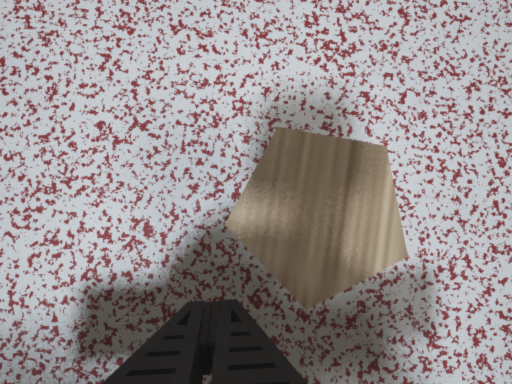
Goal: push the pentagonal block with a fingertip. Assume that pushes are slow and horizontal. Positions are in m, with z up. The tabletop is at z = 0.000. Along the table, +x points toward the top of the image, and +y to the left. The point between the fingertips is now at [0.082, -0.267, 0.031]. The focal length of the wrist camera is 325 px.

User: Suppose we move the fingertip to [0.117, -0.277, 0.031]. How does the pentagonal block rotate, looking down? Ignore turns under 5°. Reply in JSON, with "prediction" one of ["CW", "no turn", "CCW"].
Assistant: {"prediction": "CW"}

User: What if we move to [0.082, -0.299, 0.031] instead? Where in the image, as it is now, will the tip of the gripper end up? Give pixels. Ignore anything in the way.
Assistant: [334, 314]
